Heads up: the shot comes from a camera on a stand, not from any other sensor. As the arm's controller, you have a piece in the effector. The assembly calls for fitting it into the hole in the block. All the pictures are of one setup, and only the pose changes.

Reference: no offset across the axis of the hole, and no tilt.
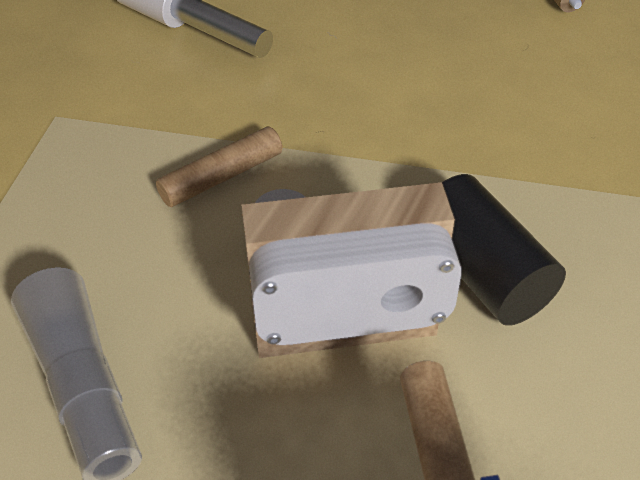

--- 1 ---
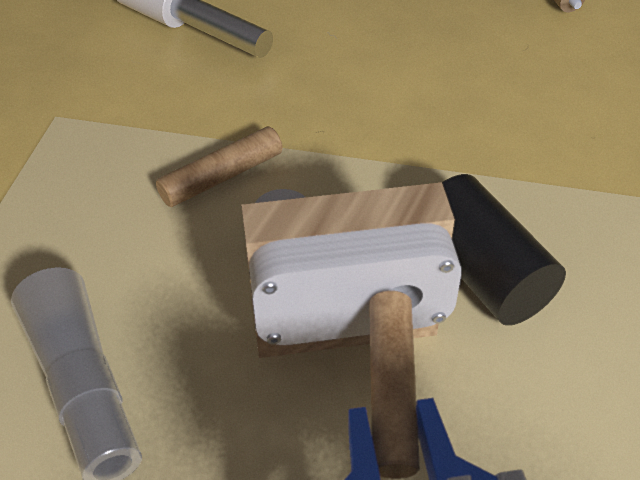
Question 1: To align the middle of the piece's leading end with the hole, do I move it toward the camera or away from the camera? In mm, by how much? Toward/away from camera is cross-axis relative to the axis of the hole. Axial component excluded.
away, 2.6 mm
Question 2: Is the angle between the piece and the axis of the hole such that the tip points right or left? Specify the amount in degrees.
right, 11 deg
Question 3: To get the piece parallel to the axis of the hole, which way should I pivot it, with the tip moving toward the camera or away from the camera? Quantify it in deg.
away, 5 deg
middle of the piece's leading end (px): (390, 300)
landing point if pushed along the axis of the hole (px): (389, 297)

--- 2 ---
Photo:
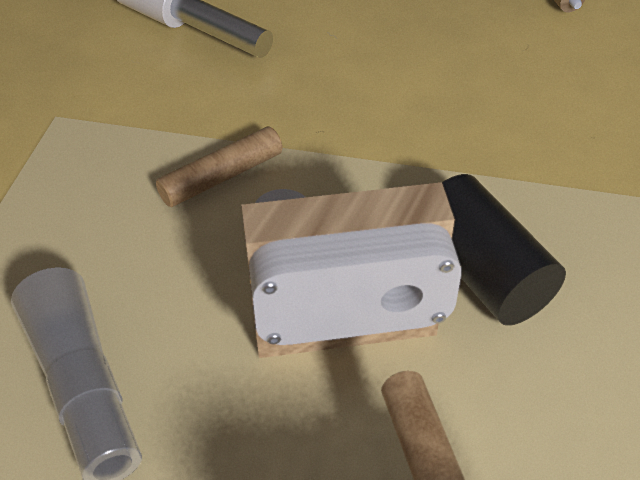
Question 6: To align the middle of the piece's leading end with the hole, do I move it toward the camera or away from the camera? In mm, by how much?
toward, 6.8 mm
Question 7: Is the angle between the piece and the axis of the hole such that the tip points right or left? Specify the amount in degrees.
left, 7 deg
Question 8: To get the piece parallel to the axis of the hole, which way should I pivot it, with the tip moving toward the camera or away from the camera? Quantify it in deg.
toward, 3 deg
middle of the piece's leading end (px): (401, 383)
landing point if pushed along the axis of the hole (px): (384, 315)

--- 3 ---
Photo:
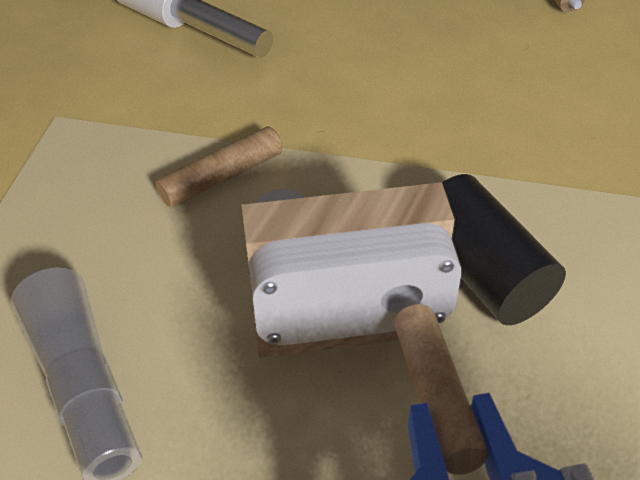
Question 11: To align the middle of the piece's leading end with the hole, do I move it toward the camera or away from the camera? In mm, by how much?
toward, 4.3 mm
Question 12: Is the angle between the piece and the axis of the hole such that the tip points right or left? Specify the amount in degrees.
left, 3 deg
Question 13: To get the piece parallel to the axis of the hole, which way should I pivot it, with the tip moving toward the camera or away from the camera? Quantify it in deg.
toward, 8 deg
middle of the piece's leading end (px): (413, 317)
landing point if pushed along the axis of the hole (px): (410, 304)
